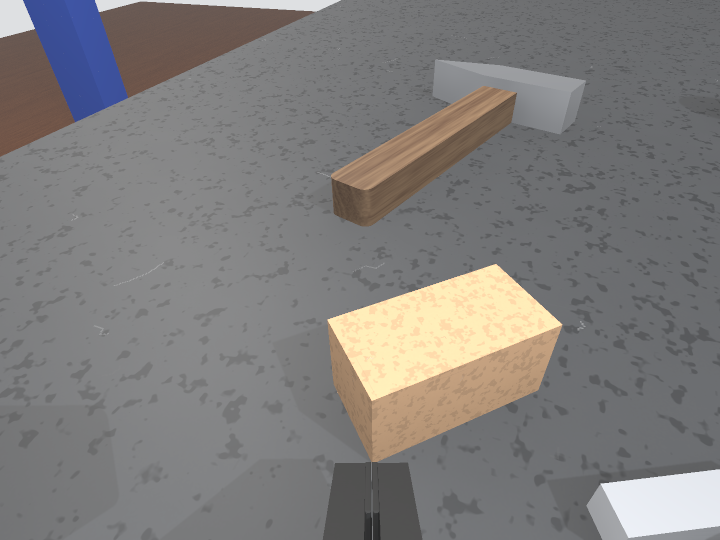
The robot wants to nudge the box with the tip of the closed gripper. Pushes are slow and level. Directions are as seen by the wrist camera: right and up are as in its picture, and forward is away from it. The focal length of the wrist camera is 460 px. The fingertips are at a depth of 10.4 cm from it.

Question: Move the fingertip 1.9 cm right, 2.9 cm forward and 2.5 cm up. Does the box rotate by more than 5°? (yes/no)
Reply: yes
